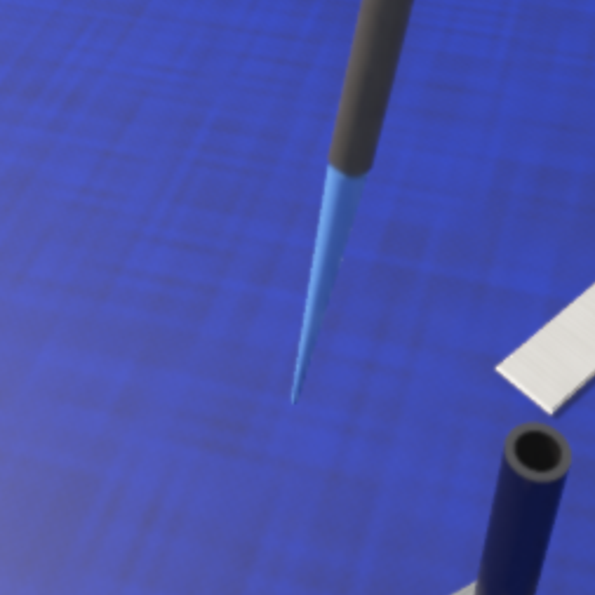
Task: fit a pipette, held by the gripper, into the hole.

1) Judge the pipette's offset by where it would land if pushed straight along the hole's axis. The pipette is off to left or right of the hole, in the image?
Left
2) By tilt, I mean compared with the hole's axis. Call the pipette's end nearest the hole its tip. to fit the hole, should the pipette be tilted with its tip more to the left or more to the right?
right
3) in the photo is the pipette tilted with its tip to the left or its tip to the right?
left
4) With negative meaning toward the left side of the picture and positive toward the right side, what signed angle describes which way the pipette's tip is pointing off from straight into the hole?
-8°
